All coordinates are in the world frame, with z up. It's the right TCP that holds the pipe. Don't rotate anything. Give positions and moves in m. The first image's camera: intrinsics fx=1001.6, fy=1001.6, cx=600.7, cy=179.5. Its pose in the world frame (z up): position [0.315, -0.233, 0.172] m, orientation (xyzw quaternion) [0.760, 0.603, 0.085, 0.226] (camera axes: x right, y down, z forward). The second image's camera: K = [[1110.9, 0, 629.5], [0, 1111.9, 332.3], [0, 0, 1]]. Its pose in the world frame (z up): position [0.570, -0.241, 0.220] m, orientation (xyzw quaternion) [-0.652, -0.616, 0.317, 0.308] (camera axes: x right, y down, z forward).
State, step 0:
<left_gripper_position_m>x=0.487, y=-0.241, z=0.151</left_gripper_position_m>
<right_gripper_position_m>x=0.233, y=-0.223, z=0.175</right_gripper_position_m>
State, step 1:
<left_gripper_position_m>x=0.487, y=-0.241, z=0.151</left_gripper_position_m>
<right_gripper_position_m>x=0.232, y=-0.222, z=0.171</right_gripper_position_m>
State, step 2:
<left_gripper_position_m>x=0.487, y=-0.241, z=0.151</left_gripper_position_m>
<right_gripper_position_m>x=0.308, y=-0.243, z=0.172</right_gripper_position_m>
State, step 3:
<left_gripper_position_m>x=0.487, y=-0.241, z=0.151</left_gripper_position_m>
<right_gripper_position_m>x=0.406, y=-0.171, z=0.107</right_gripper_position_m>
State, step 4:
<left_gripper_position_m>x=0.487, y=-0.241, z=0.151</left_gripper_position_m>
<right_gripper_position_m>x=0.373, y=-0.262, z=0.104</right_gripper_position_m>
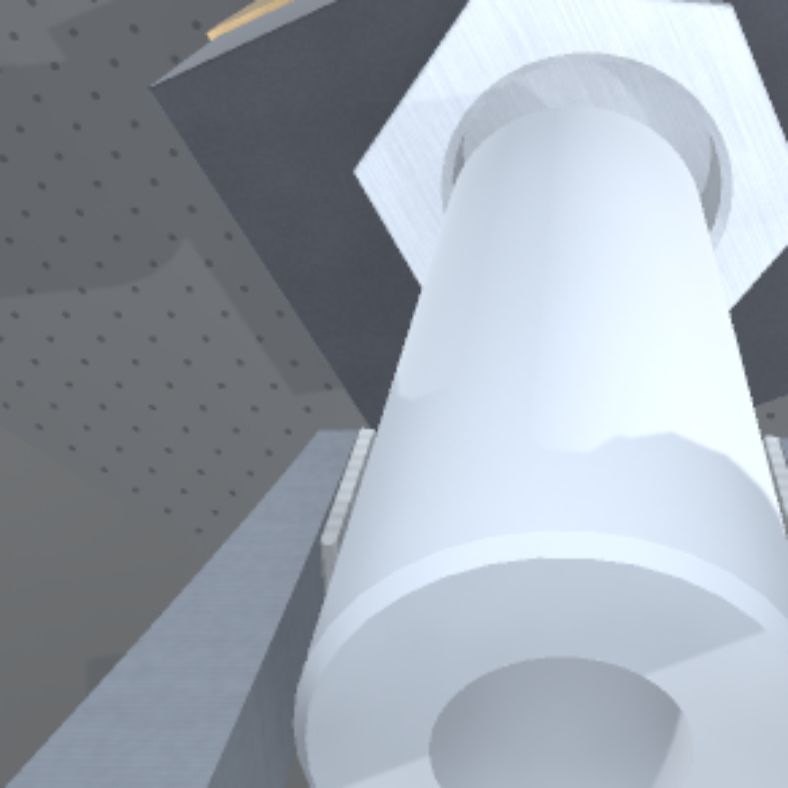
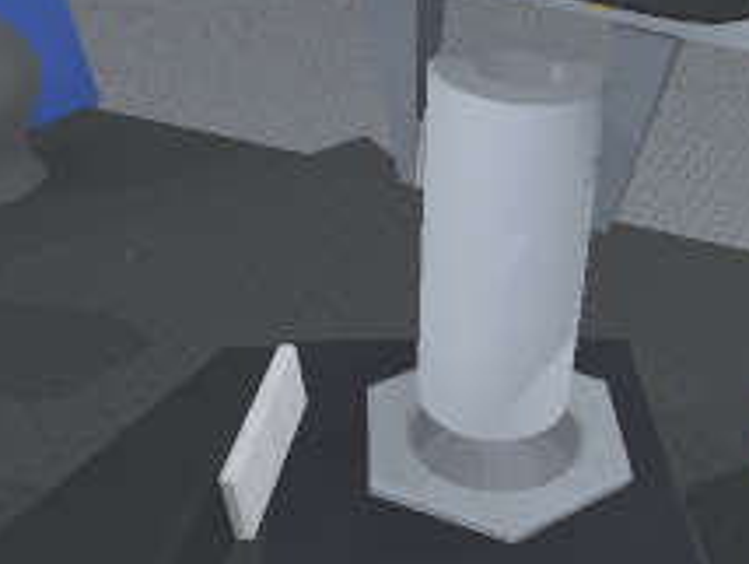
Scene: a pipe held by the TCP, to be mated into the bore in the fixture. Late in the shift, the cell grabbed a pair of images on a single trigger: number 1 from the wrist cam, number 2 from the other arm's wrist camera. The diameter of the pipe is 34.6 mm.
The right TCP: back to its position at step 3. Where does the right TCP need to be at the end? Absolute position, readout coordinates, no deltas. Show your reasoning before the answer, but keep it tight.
Now at x=0.373, y=-0.262, z=0.104
Move by x=0.033, y=0.091, z=0.003
x: 0.373 + 0.033 = 0.406
y: -0.262 + 0.091 = -0.171
z: 0.104 + 0.003 = 0.107
So: x=0.406, y=-0.171, z=0.107

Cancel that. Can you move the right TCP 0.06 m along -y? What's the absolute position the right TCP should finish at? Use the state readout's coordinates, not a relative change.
x=0.373, y=-0.322, z=0.104
